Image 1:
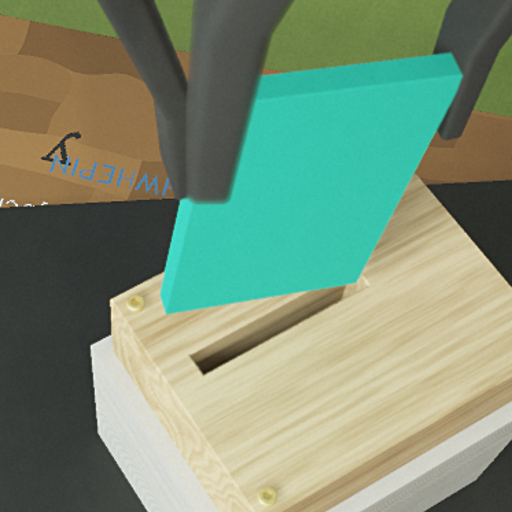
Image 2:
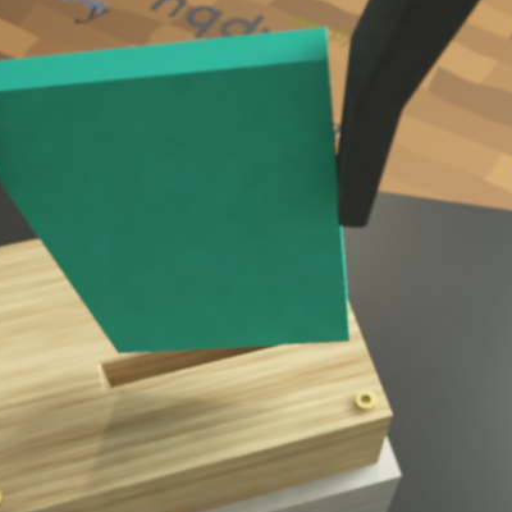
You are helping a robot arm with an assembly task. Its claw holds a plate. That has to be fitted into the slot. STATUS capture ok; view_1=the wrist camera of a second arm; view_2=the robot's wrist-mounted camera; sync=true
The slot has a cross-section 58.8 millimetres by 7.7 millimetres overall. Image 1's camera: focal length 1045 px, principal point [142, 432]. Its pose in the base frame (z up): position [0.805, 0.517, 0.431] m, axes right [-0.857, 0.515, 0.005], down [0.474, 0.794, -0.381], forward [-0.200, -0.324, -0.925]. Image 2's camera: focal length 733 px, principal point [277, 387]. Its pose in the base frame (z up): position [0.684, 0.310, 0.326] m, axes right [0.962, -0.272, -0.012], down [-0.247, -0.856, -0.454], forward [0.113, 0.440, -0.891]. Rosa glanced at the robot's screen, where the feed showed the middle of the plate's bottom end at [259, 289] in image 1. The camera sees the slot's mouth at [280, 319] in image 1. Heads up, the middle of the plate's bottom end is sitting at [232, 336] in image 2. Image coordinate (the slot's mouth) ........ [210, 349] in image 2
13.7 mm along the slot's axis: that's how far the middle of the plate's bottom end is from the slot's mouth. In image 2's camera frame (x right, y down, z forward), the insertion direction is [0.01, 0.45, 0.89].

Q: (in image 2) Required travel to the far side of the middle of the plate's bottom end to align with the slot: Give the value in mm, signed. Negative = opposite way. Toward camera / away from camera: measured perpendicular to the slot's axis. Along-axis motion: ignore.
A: 5.3

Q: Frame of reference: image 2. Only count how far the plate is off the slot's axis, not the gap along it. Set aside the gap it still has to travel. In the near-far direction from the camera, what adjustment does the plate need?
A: Move it farther from the camera.

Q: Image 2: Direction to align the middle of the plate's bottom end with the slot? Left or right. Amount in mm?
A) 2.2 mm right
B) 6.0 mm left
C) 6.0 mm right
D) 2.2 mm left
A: B

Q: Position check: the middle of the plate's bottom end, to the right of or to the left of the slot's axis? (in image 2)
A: Right

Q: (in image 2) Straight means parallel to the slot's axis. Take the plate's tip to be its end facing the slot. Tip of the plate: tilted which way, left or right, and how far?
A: 7° to the right

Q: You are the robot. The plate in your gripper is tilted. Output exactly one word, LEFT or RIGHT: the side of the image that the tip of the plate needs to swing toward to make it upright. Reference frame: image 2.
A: LEFT

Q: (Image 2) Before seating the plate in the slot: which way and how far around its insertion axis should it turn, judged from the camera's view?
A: counterclockwise 16°

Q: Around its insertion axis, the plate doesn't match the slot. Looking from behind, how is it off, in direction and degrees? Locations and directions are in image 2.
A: Clockwise by 16°
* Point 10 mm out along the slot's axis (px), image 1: [284, 302]
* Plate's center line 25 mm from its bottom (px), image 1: [278, 237]
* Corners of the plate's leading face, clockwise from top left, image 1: [159, 294], [348, 264], [356, 283], [165, 315]
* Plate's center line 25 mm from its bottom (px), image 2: [211, 279]
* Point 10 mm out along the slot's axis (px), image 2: [207, 329]
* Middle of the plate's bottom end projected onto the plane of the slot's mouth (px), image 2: [235, 362]
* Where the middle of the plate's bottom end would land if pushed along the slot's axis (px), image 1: [254, 312]
